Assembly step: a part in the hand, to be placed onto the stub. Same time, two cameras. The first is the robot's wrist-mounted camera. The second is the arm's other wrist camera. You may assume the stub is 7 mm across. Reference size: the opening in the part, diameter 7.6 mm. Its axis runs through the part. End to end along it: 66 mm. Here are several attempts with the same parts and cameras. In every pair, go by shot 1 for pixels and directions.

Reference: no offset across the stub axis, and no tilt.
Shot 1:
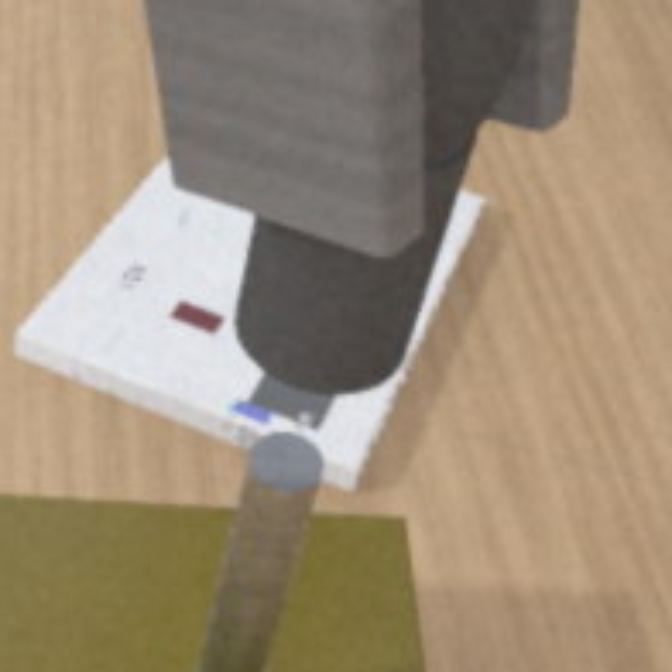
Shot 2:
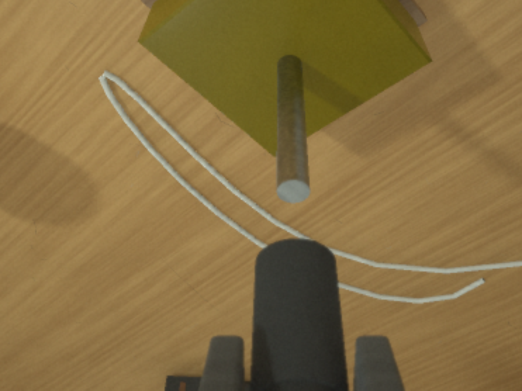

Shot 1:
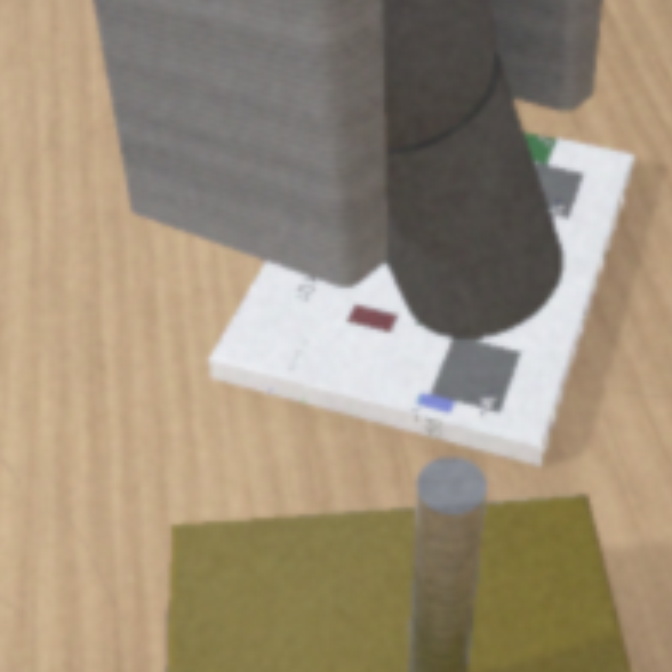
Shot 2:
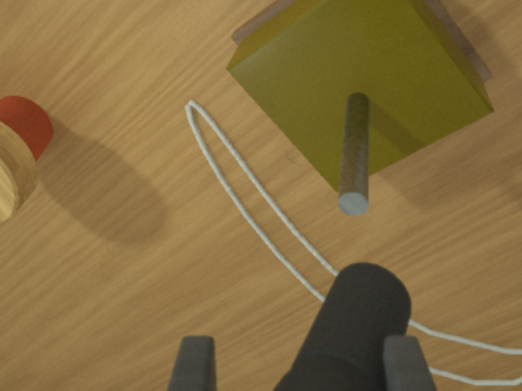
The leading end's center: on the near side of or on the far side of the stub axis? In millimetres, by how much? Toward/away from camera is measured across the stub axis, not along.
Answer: far side, 4.0 mm
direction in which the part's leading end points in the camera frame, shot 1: [0.29, 0.65, 0.70]
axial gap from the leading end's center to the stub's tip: 25.5 mm

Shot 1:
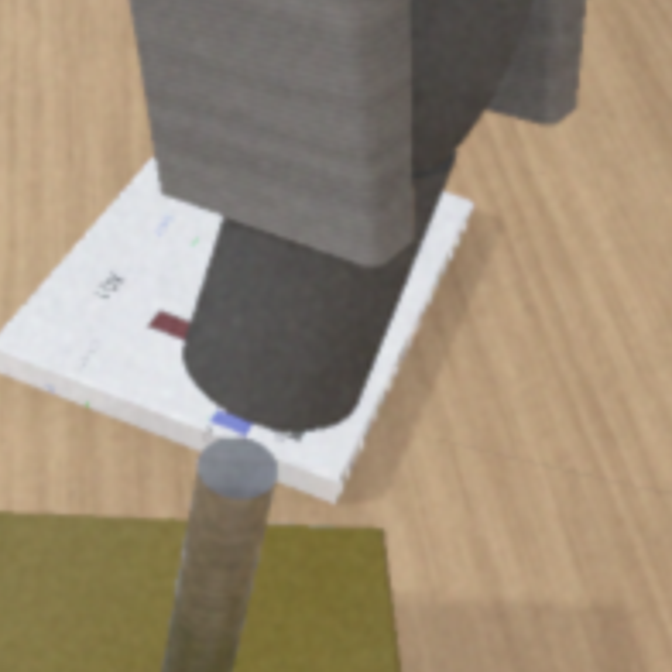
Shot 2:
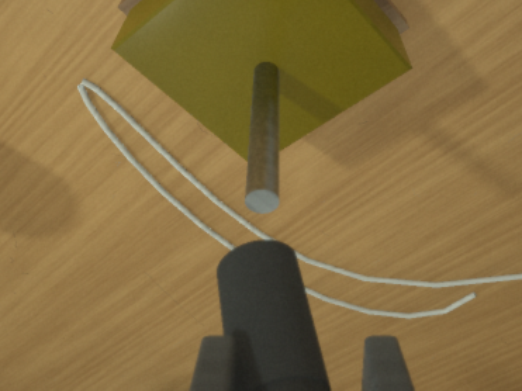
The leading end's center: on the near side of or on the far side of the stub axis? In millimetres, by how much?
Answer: near side, 1.4 mm
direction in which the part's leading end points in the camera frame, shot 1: [-0.32, 0.83, 0.46]
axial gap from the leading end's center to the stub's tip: 13.3 mm

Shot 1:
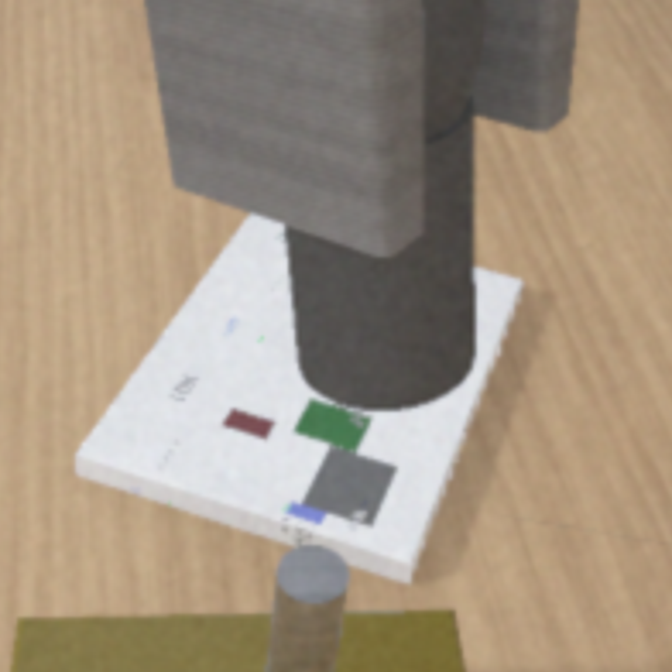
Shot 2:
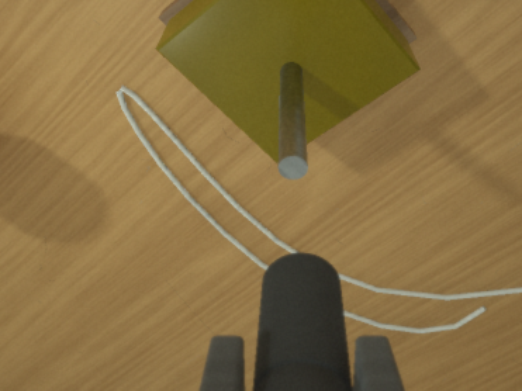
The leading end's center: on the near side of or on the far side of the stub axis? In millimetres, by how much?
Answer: near side, 0.7 mm
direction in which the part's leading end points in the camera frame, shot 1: [0.03, 0.85, 0.53]
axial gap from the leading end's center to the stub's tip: 29.2 mm

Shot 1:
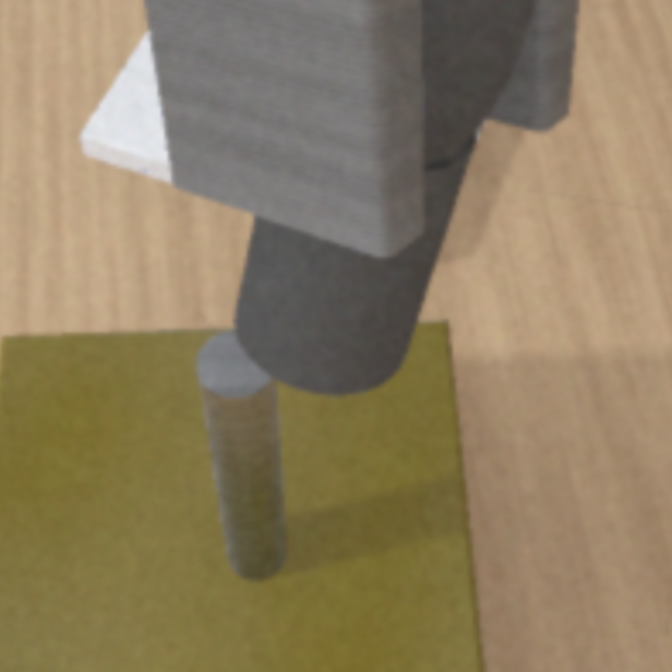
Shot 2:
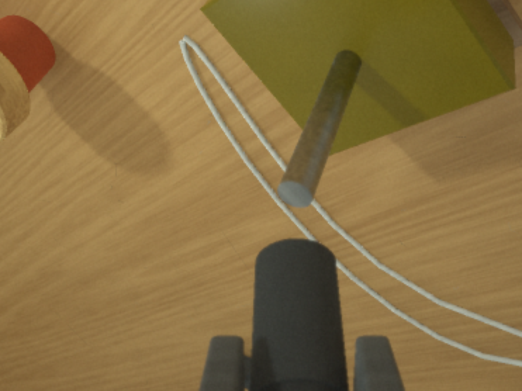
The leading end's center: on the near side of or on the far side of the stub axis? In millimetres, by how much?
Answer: near side, 2.6 mm
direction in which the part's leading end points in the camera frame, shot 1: [-0.23, 0.75, 0.62]
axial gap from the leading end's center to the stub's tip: 9.0 mm
